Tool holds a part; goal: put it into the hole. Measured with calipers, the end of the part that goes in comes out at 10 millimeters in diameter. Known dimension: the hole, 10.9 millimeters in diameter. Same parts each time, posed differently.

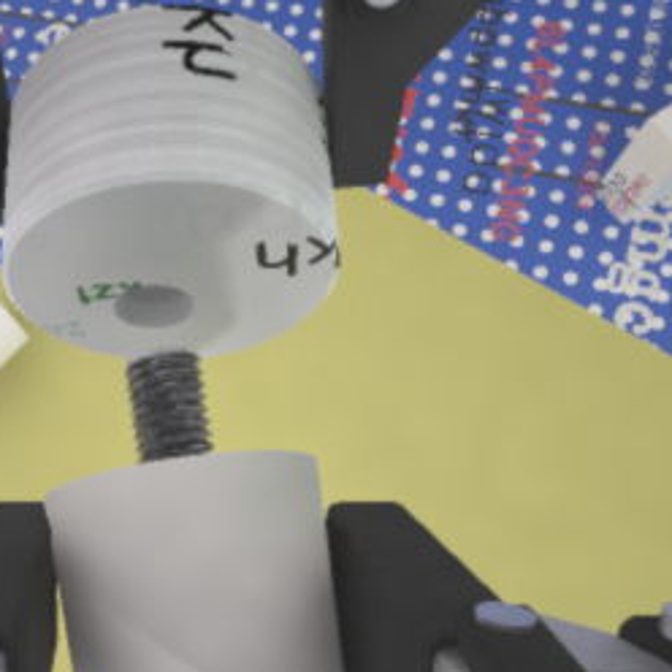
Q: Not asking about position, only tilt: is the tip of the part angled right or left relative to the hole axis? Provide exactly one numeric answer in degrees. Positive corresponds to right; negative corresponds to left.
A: -7
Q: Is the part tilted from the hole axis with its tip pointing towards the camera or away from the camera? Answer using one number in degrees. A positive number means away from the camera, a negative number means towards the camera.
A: -9
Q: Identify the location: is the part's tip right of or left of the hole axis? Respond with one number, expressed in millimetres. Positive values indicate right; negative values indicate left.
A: 0.9
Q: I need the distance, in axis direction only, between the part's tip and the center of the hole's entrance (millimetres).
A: 8.7 mm

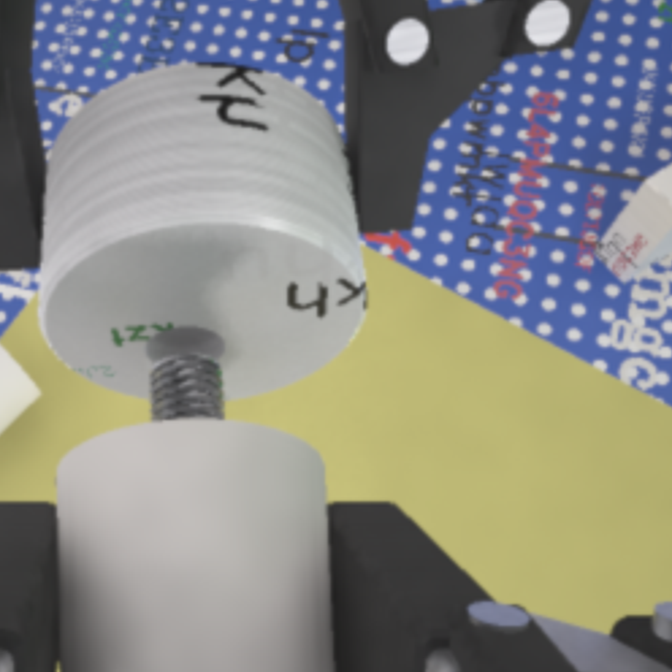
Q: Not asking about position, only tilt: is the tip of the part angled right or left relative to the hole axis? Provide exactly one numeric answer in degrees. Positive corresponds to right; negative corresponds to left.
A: 0
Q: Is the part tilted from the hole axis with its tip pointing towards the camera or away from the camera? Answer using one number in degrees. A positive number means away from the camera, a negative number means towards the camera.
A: 0
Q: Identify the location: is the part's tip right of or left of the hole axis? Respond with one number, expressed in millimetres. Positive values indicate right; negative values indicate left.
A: 0.0
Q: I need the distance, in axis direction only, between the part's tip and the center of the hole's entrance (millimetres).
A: 3.3 mm

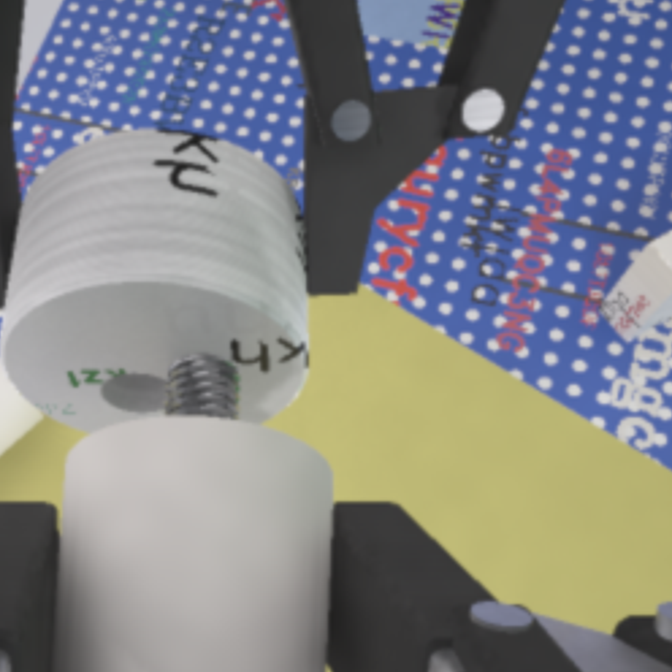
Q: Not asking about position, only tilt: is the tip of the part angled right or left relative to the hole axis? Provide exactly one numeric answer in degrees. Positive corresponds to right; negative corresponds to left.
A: 1
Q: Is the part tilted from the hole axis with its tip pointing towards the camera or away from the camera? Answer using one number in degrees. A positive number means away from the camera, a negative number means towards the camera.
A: -1
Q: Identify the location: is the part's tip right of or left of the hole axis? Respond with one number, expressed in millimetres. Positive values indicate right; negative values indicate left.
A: 8.8
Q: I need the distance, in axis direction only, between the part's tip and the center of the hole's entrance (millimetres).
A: 0.3 mm

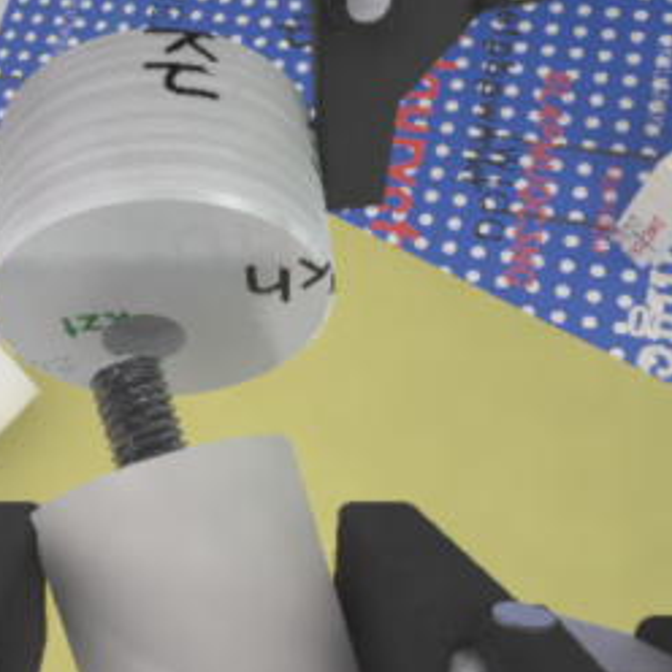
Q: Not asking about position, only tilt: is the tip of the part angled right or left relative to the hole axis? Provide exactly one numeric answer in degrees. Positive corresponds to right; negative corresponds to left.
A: -17
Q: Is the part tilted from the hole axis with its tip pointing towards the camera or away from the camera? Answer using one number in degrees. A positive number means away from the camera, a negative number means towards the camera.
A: -11
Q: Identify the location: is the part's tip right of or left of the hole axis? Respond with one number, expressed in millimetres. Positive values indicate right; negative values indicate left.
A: -2.6
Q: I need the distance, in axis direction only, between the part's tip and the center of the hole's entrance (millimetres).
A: 3.3 mm

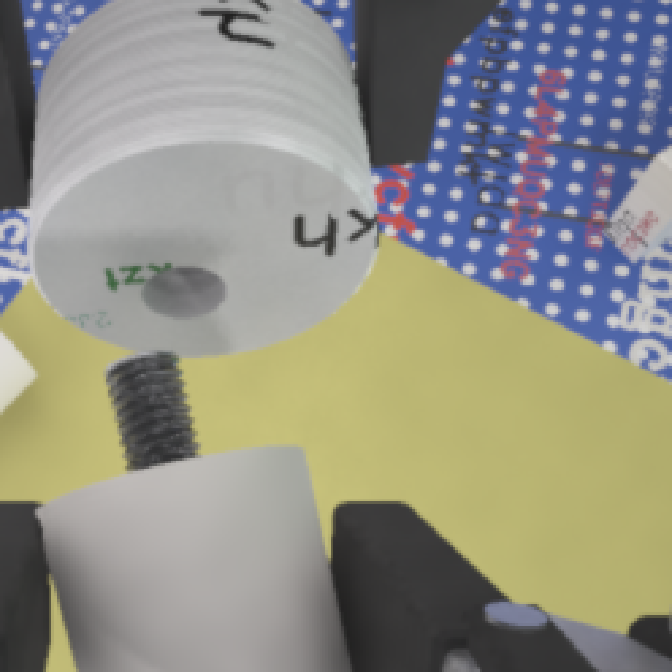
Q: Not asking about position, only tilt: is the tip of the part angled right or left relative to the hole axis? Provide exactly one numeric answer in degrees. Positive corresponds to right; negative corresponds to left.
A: -12
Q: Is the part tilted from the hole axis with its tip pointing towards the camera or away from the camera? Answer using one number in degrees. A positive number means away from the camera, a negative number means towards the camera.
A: -15
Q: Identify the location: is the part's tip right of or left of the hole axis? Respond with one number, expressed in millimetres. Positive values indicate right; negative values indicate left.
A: -5.7
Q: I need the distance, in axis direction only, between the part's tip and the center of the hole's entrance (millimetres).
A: 8.6 mm

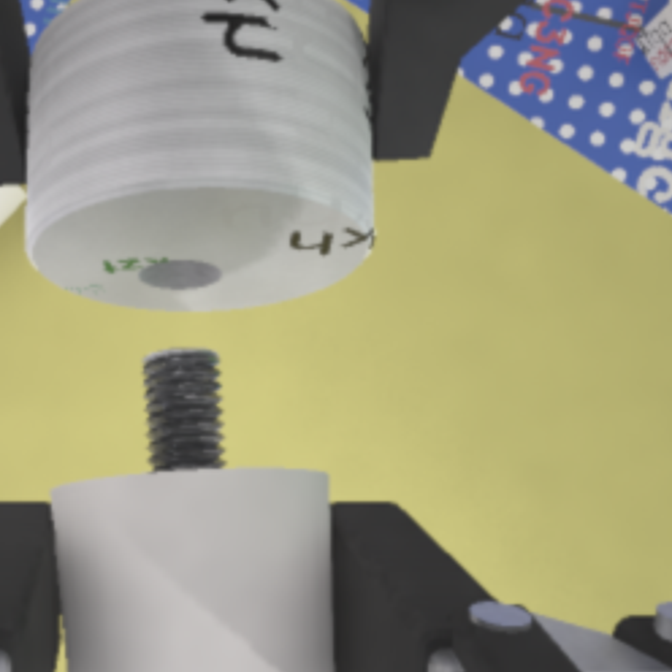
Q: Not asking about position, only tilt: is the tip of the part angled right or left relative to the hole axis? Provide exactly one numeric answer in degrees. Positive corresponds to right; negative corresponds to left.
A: -3
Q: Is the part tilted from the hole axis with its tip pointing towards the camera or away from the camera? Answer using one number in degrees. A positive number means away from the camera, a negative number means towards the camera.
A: 0
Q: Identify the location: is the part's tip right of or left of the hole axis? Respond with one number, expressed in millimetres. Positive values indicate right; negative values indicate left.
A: 0.0
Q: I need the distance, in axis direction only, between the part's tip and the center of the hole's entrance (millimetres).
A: 11.7 mm

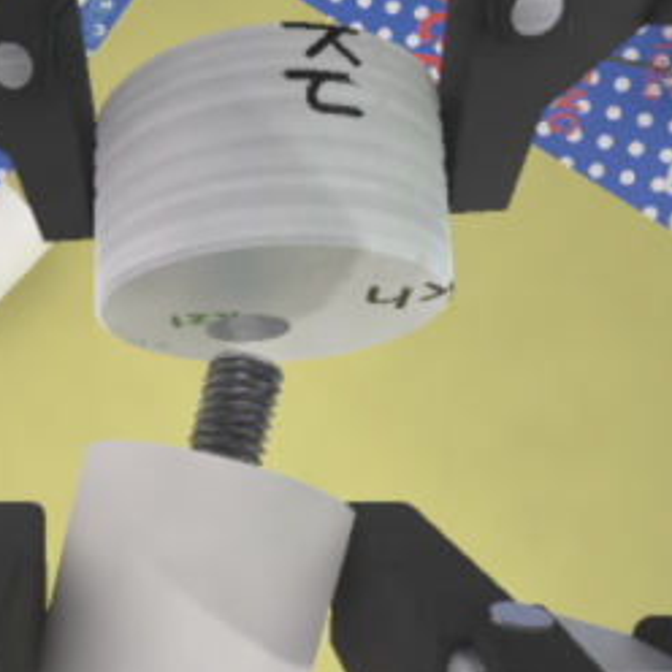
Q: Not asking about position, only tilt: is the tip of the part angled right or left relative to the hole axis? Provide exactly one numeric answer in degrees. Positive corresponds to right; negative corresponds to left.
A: 15
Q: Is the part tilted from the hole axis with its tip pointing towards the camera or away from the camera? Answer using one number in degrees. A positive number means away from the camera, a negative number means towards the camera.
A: 4
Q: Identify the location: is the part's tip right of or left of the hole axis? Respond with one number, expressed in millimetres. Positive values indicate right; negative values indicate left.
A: -0.2
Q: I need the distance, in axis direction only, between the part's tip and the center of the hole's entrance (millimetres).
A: 4.9 mm

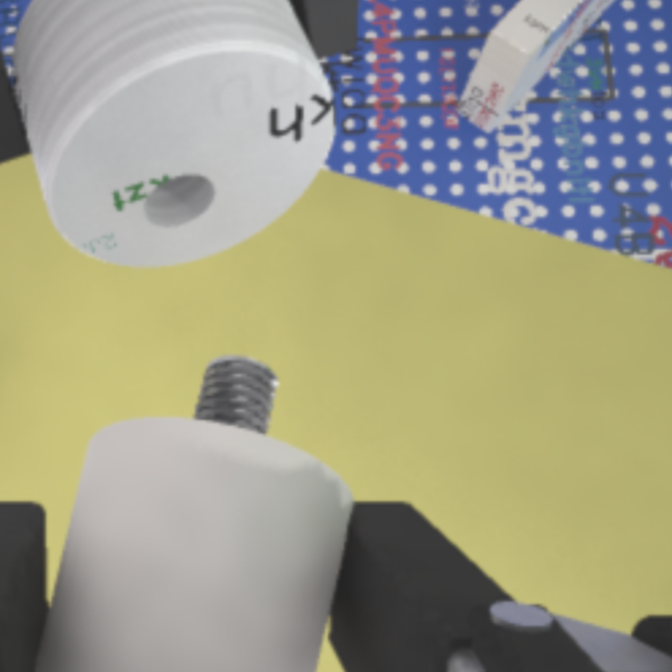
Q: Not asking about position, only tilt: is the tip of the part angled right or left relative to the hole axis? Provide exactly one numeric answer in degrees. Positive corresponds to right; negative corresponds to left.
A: 28
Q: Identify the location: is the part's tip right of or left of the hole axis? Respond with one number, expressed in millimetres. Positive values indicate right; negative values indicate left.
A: 0.1
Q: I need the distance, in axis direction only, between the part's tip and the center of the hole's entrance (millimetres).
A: 29.7 mm
